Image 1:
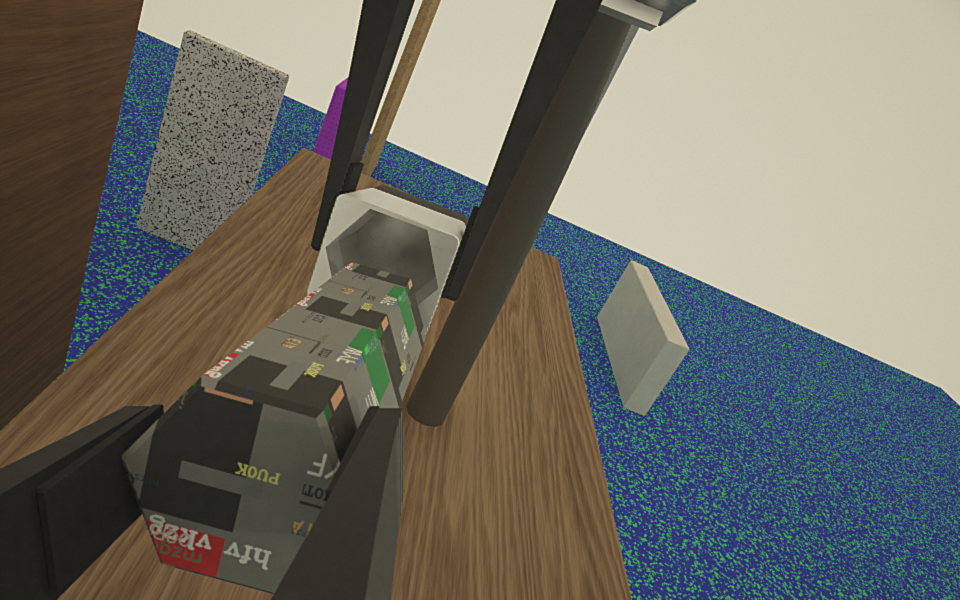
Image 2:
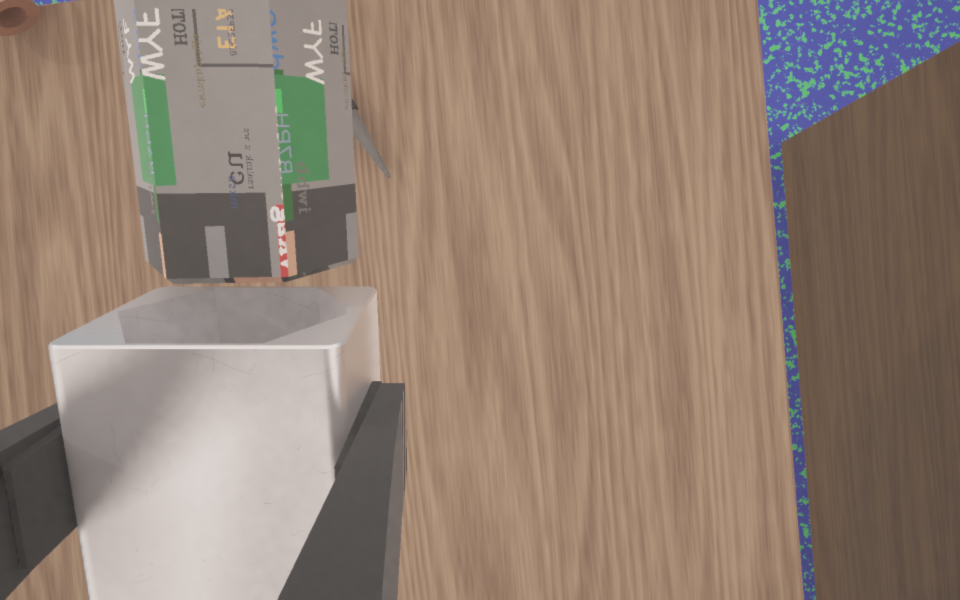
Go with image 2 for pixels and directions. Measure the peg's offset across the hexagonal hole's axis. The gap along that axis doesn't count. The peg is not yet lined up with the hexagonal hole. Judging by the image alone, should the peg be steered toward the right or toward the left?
Toward the left
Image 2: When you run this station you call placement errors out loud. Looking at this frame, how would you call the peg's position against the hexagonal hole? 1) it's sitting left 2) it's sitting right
2
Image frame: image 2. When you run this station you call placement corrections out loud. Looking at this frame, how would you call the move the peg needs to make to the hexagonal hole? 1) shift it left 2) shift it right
1
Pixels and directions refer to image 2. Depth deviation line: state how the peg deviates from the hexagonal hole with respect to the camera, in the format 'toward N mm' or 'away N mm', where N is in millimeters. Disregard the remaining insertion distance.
away 17.3 mm
